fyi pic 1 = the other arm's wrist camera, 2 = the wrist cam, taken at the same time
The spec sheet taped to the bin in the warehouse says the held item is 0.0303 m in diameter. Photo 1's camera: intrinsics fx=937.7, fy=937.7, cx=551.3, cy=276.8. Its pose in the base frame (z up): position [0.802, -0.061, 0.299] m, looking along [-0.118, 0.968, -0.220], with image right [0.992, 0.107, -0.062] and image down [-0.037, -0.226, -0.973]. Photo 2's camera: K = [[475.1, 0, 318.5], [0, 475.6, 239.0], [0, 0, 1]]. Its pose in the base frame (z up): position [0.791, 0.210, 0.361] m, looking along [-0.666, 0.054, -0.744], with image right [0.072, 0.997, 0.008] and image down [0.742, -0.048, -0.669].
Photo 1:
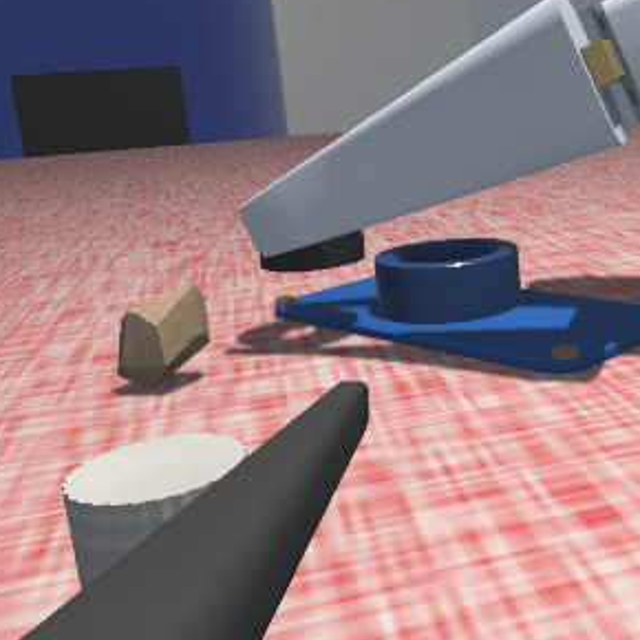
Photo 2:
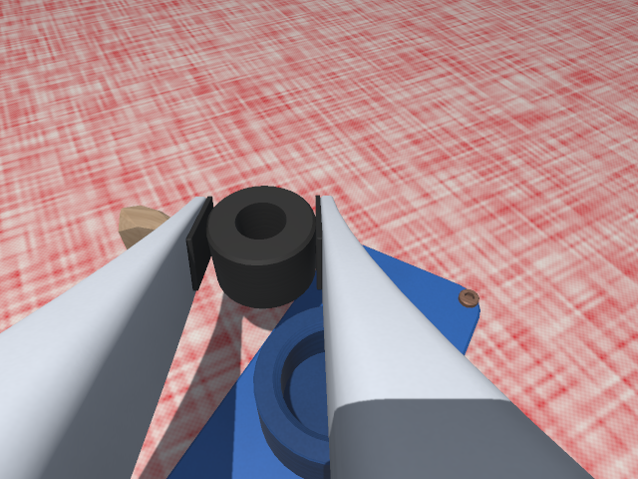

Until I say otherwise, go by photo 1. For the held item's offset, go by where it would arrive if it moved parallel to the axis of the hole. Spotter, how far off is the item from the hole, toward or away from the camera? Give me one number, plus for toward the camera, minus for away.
+7.3 mm
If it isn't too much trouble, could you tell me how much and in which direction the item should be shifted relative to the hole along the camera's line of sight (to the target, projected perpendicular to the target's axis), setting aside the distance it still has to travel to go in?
7.3 mm away from the camera
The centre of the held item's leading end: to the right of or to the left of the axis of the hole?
Left
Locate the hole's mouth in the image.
[446, 251]
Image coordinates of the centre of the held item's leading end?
[313, 260]
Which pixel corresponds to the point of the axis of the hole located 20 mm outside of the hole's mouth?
[440, 187]
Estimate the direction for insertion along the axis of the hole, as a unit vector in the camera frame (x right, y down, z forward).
[0.06, 0.97, 0.22]
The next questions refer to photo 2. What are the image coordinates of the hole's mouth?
[338, 375]
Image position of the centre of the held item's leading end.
[266, 267]
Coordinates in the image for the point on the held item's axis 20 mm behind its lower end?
[261, 221]
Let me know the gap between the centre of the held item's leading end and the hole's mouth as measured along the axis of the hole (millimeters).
2.3 mm
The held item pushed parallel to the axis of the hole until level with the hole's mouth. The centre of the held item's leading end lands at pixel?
[267, 271]
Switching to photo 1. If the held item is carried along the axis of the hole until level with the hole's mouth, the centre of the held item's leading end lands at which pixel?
[314, 268]
